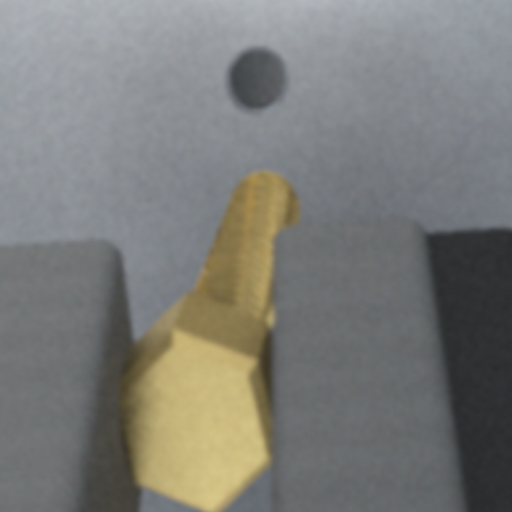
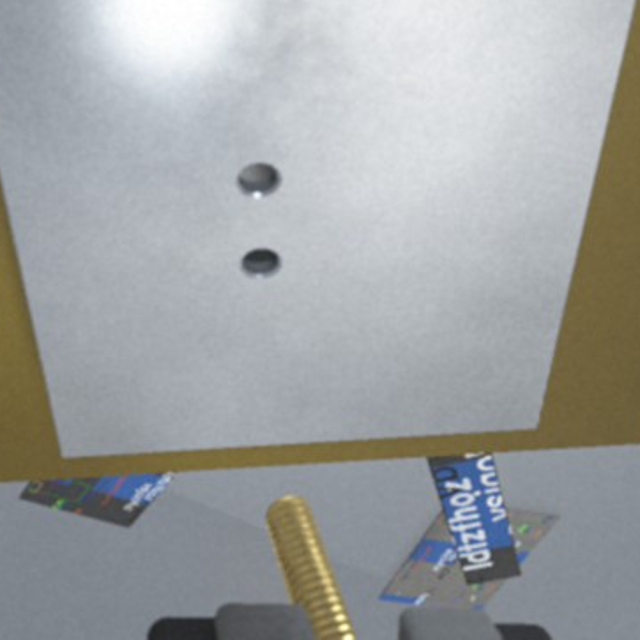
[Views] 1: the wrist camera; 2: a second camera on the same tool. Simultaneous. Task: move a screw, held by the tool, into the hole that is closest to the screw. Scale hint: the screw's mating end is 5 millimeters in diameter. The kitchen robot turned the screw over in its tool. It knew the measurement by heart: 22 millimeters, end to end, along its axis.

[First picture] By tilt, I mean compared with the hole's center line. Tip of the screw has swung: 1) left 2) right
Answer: 2
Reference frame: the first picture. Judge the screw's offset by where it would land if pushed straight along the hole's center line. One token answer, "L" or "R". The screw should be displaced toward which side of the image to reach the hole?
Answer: L
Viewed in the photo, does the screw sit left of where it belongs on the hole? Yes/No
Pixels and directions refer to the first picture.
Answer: No
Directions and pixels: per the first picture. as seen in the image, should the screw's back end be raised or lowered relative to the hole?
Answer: it should be raised.
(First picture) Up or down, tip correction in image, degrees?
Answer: Down 10°
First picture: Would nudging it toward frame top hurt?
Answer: No
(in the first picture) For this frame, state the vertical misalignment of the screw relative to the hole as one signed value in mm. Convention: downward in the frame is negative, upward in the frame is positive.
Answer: -1.2 mm
